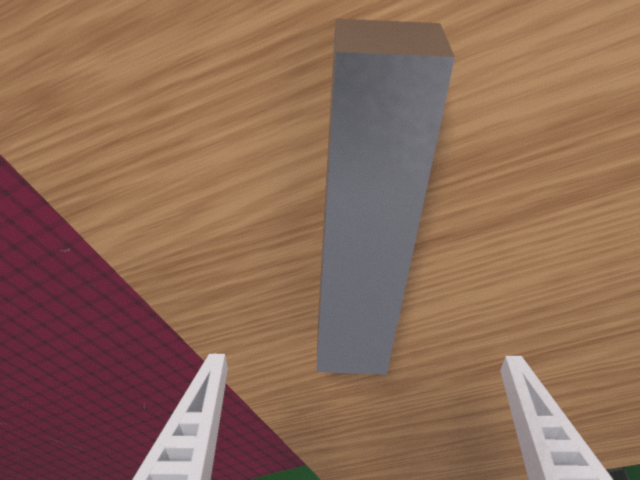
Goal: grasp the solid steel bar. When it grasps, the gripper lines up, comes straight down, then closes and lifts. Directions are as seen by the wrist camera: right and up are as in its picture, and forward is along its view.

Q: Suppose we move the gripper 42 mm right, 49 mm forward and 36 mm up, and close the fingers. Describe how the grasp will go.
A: A finger hits the solid steel bar on the way in.

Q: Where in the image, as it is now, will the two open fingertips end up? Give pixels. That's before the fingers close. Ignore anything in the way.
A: (365, 229) and (571, 230)

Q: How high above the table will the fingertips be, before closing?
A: 9 mm

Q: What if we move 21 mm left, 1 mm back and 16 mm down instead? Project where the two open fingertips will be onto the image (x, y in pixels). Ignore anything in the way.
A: (147, 422) and (425, 424)

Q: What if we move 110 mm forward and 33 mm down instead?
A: (267, 376) and (422, 378)
